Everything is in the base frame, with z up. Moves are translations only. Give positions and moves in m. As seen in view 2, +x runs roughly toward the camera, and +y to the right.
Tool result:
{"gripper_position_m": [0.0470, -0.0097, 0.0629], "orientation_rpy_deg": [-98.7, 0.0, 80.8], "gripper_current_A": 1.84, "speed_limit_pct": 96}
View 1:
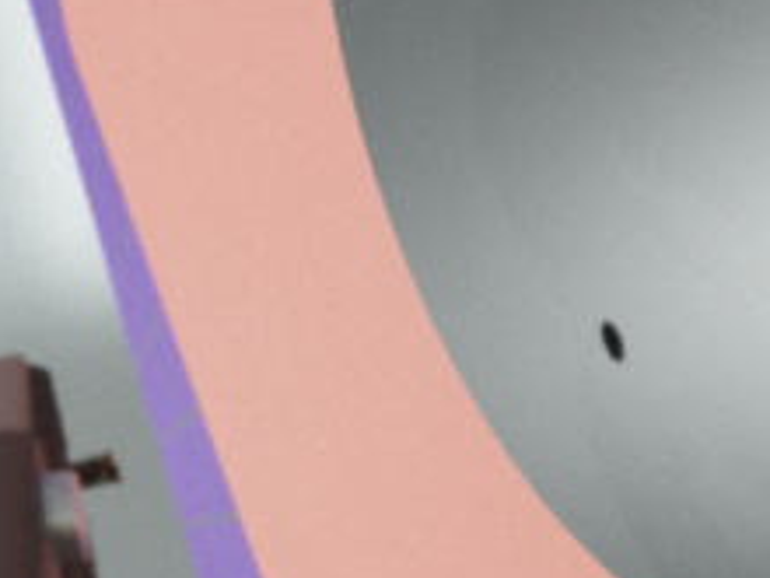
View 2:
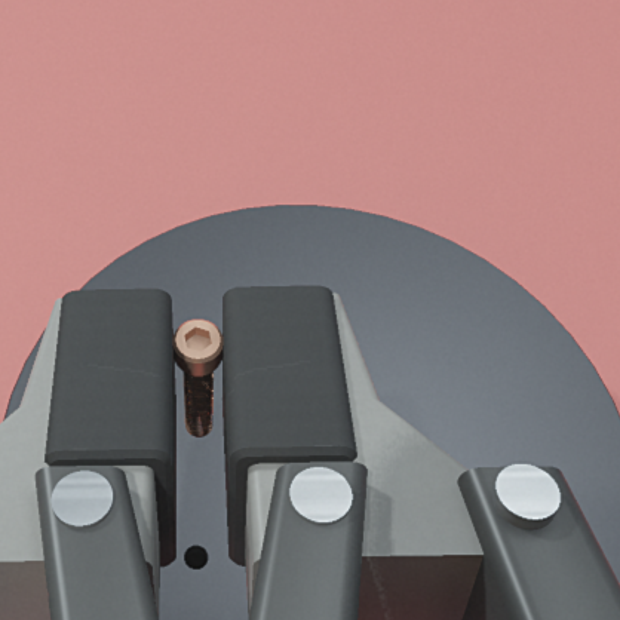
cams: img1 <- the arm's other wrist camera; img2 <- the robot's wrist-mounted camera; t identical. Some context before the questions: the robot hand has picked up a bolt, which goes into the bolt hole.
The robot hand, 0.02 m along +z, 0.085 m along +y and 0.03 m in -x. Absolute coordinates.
[0.0170, 0.0753, 0.0829]
